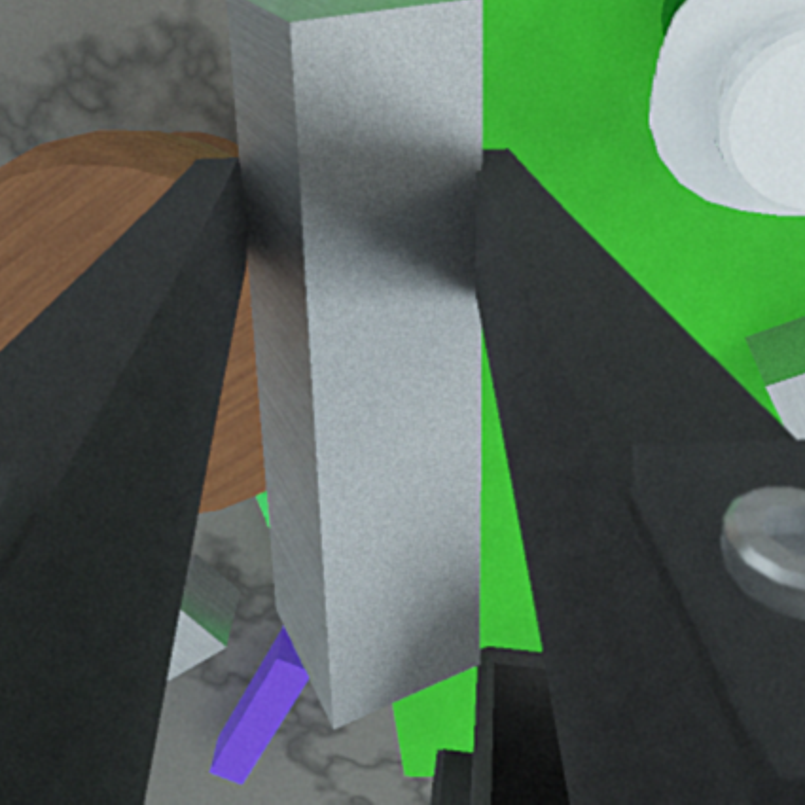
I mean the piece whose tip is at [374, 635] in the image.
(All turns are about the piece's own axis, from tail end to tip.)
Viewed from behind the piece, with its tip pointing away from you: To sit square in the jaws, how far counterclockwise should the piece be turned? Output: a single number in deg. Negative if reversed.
-25

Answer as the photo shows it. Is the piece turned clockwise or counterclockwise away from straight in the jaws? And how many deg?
counterclockwise, 25 deg
